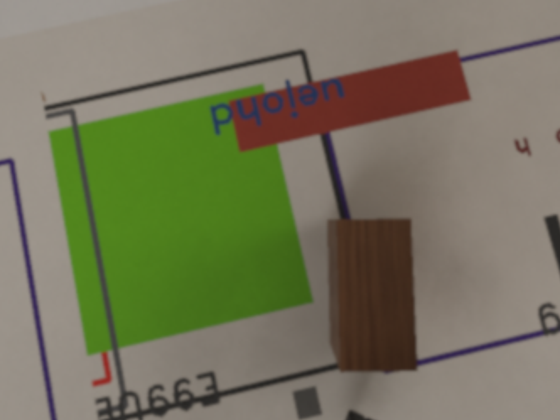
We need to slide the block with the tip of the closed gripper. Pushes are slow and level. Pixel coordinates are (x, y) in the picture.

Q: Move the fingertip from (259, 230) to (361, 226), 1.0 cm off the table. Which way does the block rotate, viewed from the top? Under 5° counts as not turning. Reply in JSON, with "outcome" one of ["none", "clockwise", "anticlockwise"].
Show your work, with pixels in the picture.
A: In the picture, it goes mostly right.
The center of mass is at (367, 286). Projected to the push's height, it's at (363, 283).
The push's line passes above the center of mass.
Pushing right, above the center of mass, turns it clockwise.
Answer: {"outcome": "clockwise"}
